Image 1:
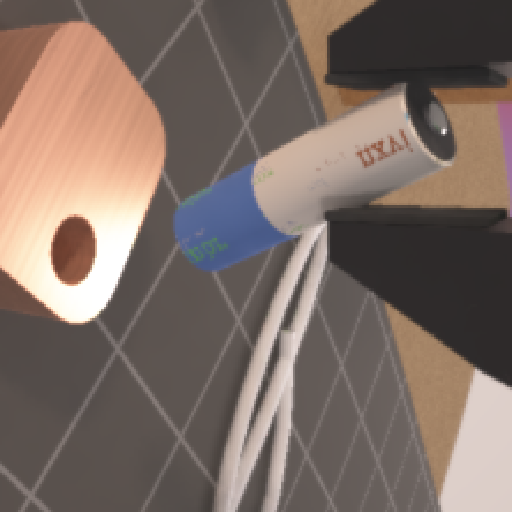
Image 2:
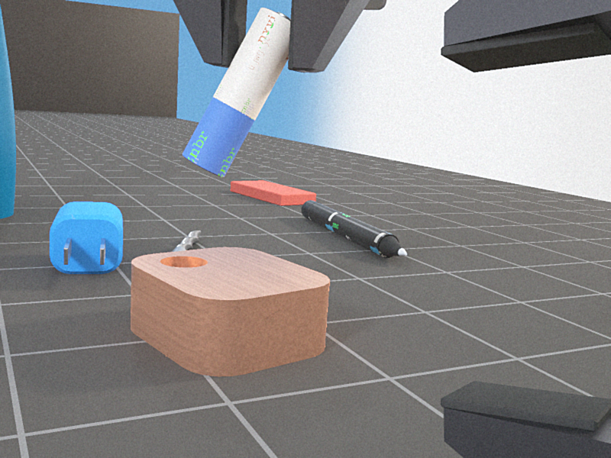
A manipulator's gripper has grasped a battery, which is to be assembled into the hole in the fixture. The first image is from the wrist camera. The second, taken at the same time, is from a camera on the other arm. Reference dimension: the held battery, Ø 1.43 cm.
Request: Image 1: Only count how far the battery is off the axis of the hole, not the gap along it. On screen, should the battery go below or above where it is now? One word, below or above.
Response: below

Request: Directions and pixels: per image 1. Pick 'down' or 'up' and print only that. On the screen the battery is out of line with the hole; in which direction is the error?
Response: up

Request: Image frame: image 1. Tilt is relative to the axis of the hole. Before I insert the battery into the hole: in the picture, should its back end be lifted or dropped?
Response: Dropped

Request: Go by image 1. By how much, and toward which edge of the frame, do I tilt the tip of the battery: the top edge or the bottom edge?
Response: 21° toward the top edge

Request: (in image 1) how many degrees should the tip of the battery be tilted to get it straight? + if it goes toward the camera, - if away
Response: +15°

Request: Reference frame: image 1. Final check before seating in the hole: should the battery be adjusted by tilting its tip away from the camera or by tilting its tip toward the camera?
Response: It should be adjusted by tilting its tip 15° toward the camera.
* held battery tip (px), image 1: (202, 234)
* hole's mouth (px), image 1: (74, 250)
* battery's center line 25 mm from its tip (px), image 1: (305, 184)
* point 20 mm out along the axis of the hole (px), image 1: (154, 259)
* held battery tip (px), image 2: (202, 166)
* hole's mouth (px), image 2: (184, 261)
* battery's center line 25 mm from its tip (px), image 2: (242, 94)
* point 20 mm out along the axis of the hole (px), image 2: (186, 199)
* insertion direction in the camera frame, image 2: [-0.06, 0.98, 0.19]
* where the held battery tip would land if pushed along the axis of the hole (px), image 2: (199, 263)
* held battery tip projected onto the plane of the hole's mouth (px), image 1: (74, 225)
